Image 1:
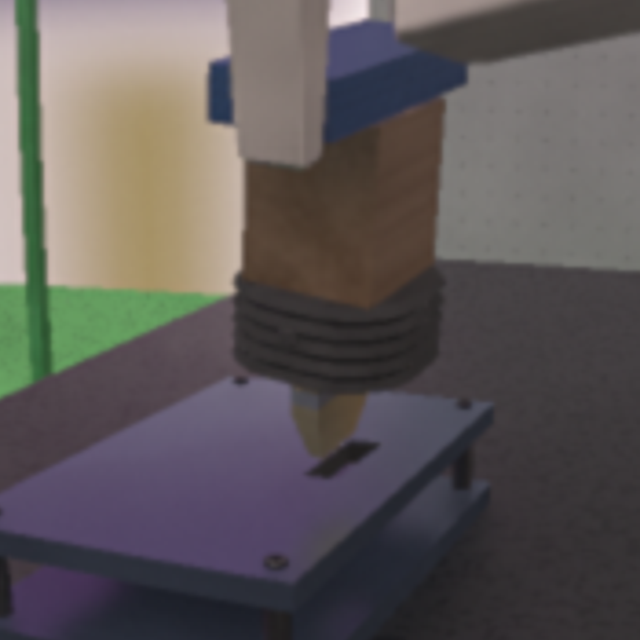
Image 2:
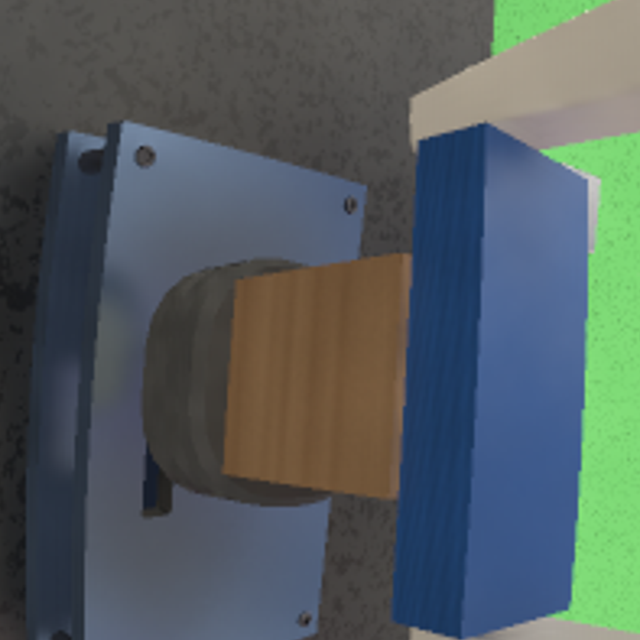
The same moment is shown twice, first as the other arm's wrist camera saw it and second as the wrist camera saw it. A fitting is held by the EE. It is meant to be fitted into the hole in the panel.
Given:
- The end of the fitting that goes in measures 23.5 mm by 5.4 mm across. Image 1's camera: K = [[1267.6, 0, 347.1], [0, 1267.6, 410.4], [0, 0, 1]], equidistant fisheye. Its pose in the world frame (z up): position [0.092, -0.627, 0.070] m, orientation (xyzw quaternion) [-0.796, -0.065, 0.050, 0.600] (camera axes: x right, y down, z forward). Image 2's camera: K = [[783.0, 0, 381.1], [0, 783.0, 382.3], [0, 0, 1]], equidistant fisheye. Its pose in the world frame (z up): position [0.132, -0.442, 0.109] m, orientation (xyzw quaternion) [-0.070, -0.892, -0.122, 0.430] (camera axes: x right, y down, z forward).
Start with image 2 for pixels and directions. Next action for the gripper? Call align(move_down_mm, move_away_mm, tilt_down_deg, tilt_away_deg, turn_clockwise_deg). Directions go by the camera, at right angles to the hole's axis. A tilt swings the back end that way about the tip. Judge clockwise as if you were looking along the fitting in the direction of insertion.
align(13.2, 7.9, 7, 9, -5)

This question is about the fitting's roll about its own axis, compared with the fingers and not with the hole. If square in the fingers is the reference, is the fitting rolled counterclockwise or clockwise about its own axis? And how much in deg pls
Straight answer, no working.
5° clockwise
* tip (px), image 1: [332, 443]
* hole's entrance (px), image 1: [344, 458]
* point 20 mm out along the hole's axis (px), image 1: [344, 361]
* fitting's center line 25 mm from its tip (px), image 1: [338, 320]
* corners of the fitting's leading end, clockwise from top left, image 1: [309, 455], [341, 428], [355, 431], [323, 459]
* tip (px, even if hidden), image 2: [175, 383]
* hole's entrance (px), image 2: [160, 453]
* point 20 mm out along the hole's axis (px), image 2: [228, 479]
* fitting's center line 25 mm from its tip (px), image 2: [259, 383]
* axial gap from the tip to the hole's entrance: 8.0 mm
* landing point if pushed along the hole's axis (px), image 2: [150, 376]
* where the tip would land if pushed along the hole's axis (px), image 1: [332, 483]

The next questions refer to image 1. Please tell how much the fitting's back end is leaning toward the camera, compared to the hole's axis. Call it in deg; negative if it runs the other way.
+11

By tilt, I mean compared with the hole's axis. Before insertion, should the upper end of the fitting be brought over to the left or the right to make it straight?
left

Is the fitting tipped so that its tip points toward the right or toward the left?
Its tip points toward the left.
